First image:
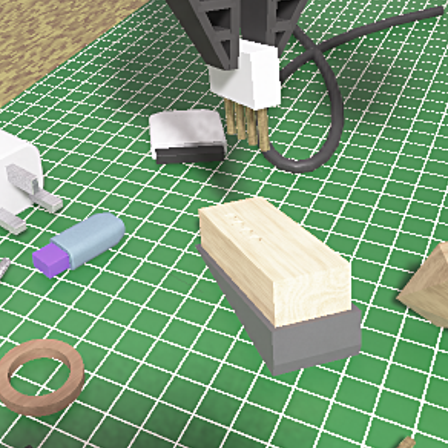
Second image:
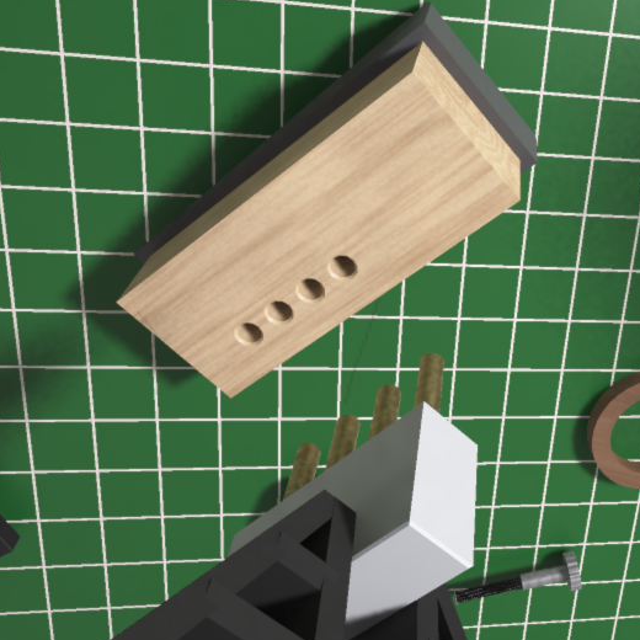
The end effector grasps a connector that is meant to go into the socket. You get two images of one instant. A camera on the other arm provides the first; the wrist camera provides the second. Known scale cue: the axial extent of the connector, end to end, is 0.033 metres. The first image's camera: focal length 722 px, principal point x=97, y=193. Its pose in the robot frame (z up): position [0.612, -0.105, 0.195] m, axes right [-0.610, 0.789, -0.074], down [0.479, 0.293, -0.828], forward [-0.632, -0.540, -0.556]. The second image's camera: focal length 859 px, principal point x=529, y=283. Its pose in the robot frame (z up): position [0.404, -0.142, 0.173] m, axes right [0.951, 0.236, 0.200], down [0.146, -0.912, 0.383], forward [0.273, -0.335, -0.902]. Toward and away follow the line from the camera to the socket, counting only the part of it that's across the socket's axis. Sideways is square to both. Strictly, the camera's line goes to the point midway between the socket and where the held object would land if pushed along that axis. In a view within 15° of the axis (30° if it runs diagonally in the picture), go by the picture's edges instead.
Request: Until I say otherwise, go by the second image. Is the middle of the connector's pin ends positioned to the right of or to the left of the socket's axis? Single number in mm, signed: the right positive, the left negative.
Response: +16.0

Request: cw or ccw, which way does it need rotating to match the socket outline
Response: cw

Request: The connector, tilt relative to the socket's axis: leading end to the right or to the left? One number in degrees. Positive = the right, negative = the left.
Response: -1

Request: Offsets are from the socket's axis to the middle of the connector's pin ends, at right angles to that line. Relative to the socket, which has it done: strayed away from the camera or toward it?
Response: toward

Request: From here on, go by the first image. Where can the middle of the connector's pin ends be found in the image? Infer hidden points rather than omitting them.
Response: x=247, y=140

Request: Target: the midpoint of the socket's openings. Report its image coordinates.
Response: x=242, y=227

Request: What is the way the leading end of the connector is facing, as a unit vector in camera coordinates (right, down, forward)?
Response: [0.15, 0.92, 0.35]

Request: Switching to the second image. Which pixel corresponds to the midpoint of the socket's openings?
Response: x=294, y=301

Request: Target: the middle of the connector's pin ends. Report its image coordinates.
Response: x=368, y=408

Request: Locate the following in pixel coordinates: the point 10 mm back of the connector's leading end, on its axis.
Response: x=358, y=460

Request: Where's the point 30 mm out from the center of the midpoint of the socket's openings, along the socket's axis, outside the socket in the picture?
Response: x=251, y=406

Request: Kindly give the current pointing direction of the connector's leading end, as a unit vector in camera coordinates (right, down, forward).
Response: [-0.02, -0.54, 0.84]

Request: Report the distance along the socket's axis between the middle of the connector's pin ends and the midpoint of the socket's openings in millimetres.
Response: 42.0 mm

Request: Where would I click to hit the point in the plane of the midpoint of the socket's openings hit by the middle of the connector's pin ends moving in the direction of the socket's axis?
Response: x=403, y=256

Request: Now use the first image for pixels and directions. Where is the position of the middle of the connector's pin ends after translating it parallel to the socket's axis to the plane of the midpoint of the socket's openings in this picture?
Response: x=254, y=252

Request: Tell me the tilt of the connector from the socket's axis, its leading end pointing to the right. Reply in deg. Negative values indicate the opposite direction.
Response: +1

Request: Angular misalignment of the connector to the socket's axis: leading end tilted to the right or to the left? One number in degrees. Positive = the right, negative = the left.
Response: +1

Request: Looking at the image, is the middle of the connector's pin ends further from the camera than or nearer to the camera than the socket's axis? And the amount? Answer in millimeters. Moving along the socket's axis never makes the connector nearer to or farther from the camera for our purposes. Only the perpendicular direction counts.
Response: 22.5 mm nearer

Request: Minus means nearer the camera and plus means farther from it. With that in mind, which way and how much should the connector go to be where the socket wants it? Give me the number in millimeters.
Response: +22.5 mm
